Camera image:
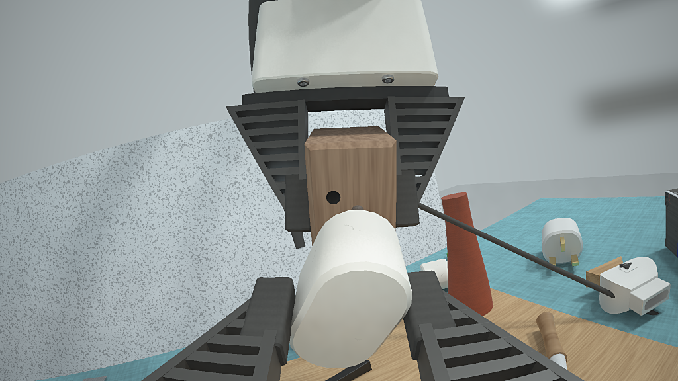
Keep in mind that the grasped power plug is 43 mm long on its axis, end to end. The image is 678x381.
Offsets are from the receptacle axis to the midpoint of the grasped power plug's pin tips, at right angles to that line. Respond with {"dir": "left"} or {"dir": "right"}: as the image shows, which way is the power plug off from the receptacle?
{"dir": "right"}
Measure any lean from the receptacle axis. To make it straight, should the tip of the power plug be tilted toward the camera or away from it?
The tip should be tilted 7° away from the camera.
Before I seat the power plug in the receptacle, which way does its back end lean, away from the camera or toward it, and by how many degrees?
Away from the camera, by 7 degrees.
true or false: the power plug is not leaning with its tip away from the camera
true
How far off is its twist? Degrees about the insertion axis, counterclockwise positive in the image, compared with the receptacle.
-25
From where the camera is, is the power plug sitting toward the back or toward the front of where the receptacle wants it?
back
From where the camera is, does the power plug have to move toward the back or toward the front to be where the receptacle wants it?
front
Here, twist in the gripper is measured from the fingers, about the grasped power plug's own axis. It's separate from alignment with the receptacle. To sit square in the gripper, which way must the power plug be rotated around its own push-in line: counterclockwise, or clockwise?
It must be rotated counterclockwise, by 25 degrees.
